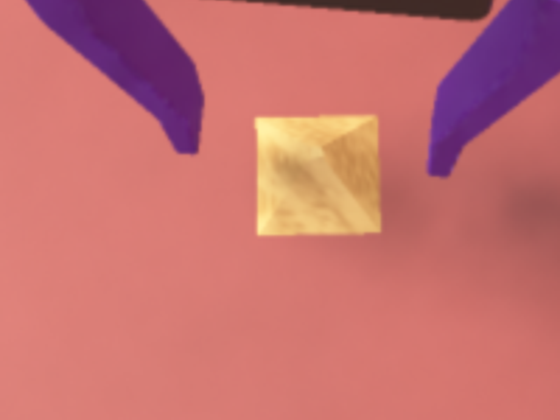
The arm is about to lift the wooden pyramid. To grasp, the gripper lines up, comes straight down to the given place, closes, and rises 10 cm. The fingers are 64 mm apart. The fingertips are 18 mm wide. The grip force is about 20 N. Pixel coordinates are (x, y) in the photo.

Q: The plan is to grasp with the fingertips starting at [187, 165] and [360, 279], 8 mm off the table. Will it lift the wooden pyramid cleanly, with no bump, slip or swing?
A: No
